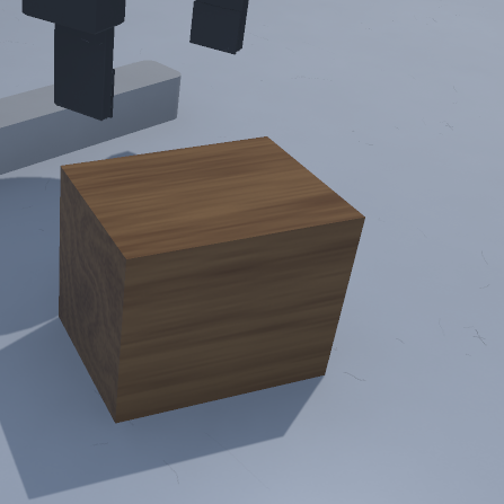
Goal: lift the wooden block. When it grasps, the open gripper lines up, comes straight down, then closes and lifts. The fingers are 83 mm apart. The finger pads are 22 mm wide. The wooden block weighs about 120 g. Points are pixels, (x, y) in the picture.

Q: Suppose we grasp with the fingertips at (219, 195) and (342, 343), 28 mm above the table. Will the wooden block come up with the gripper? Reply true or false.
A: true
